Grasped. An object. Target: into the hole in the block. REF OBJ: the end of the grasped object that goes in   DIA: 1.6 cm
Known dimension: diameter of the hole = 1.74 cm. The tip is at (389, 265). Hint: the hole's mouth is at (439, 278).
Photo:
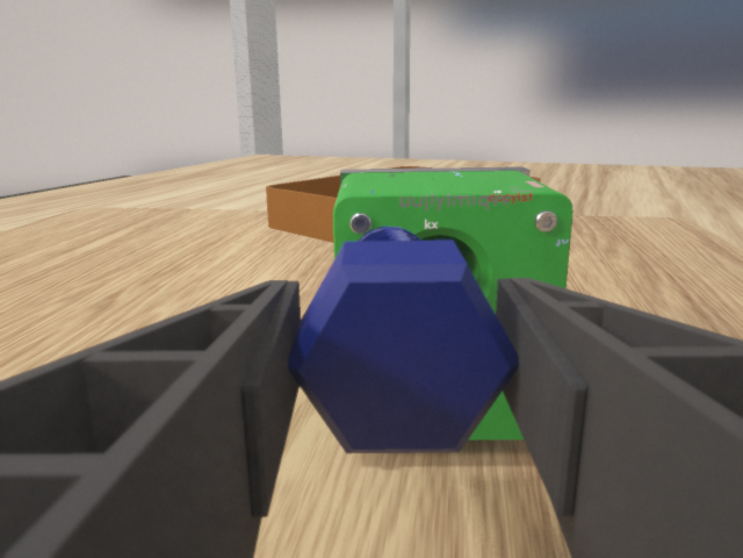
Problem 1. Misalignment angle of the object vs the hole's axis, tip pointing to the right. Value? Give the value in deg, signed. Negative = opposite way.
0
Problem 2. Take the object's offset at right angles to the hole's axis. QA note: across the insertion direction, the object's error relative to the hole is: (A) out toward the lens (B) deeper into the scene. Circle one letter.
A
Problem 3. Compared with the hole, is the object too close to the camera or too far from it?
Too close
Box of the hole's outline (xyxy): [397, 237, 482, 318]
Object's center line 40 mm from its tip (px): (401, 353)
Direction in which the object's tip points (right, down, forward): [0.00, -0.30, 0.95]
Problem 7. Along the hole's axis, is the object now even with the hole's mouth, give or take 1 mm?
No
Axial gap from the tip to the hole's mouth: 6.7 mm
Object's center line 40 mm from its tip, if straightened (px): (400, 353)
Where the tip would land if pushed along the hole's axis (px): (388, 256)
